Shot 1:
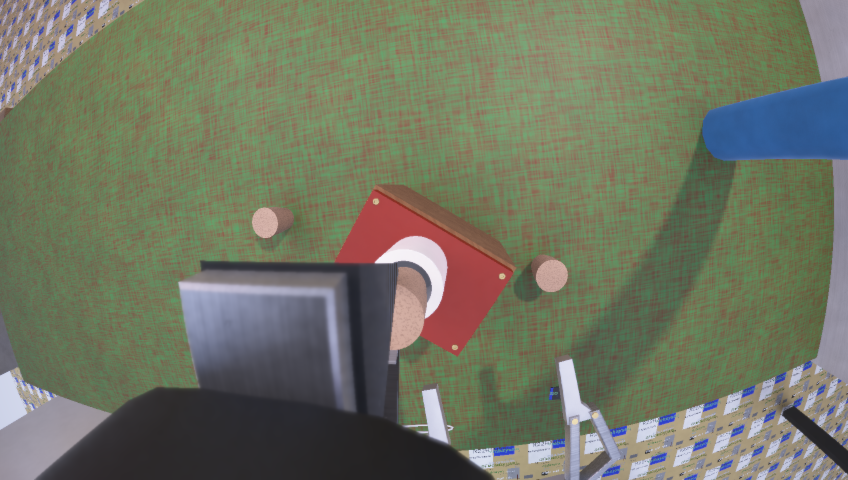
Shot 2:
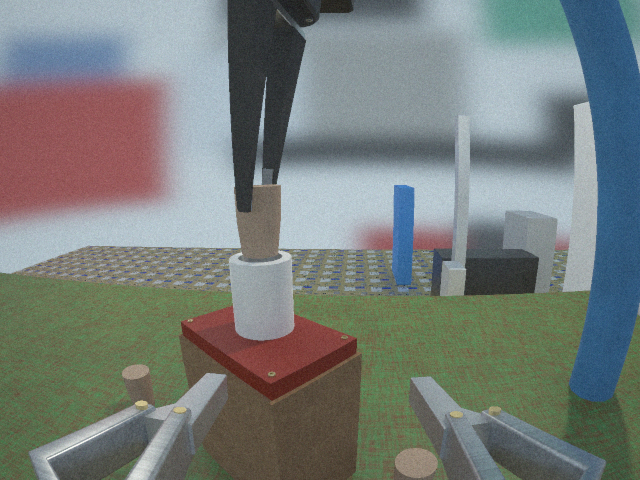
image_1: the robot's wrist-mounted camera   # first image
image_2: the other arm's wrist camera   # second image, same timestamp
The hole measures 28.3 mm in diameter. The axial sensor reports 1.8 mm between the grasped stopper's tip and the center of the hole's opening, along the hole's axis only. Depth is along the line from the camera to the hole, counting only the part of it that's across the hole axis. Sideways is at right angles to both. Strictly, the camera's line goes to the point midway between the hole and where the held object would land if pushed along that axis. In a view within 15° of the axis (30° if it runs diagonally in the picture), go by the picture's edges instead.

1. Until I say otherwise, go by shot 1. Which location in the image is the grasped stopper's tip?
[404, 288]

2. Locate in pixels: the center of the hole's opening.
[404, 287]

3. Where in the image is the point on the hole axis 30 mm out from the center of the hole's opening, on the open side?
[393, 306]

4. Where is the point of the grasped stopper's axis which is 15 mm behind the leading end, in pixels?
[399, 297]

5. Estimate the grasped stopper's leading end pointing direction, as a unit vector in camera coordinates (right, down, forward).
[0.10, -0.15, 0.98]

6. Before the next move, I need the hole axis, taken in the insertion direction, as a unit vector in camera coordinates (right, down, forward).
[0.10, -0.15, 0.98]

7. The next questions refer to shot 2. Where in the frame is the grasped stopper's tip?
[260, 254]

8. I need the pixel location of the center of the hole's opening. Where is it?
[260, 256]

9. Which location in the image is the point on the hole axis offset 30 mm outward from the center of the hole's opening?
[258, 209]

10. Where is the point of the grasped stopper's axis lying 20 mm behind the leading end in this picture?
[258, 222]

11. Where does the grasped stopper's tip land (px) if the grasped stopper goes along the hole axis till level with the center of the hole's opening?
[260, 256]

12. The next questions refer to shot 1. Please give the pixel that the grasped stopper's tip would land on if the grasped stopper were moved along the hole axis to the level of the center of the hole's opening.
[404, 287]
